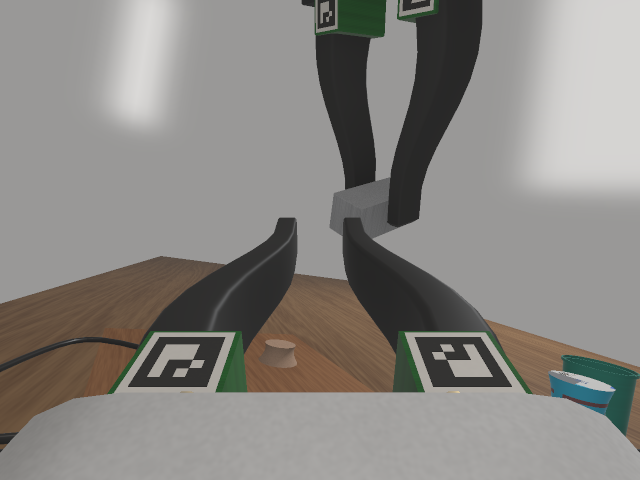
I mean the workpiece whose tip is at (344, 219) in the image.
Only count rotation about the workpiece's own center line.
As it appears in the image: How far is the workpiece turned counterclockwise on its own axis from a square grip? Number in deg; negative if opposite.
-12
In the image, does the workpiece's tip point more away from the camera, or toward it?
toward
